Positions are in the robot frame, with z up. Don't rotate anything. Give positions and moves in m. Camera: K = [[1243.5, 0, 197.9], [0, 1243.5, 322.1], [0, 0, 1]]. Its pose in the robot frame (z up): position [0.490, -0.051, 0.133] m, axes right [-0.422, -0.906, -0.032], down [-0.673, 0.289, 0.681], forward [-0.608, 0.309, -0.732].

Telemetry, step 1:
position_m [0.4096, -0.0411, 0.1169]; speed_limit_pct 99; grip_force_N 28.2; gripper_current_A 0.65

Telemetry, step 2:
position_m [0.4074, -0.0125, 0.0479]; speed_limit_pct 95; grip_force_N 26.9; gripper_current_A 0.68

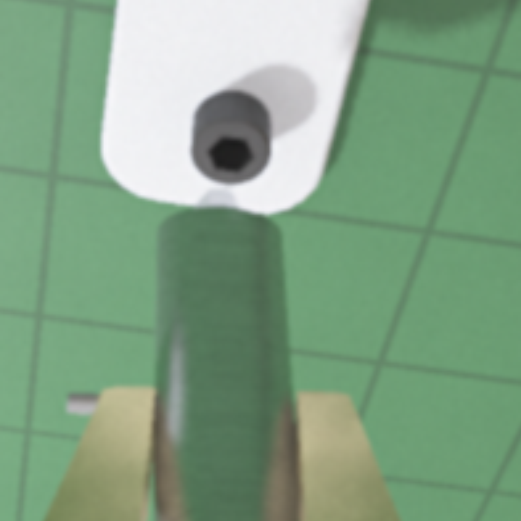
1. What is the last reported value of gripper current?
0.68 A
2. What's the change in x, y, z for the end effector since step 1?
[-0.0022, 0.0286, -0.0690]
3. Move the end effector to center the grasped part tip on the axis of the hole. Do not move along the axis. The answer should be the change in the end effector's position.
[-0.0016, -0.0007, 0.0000]
